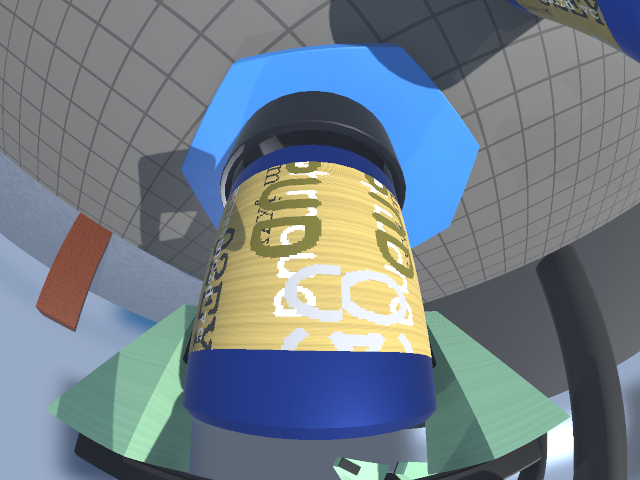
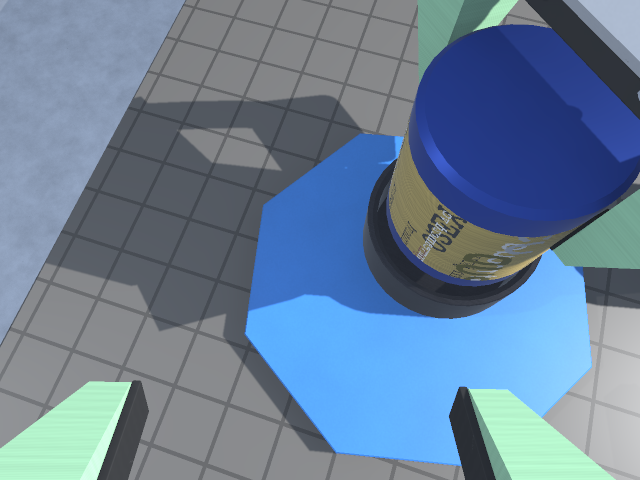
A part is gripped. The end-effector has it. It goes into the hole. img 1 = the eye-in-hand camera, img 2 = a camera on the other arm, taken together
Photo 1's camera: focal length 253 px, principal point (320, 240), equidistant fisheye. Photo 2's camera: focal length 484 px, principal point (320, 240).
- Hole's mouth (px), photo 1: (312, 206)
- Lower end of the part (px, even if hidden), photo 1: (312, 213)
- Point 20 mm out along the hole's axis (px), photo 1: (311, 251)
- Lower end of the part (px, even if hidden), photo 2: (462, 212)
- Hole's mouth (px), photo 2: (456, 218)
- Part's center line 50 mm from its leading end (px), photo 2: (510, 142)
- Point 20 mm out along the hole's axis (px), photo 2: (471, 196)
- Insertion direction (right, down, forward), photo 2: [0.01, 0.34, 0.94]
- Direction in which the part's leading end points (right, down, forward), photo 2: [0.01, 0.34, 0.94]
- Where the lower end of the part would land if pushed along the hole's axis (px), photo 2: (459, 217)
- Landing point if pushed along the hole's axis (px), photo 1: (313, 203)

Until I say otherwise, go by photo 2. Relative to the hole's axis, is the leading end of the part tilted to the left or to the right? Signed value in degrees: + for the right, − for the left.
0

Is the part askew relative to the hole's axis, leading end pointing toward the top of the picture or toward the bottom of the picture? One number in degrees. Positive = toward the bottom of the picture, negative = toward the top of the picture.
0

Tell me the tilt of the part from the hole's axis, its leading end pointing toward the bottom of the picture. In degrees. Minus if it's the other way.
0
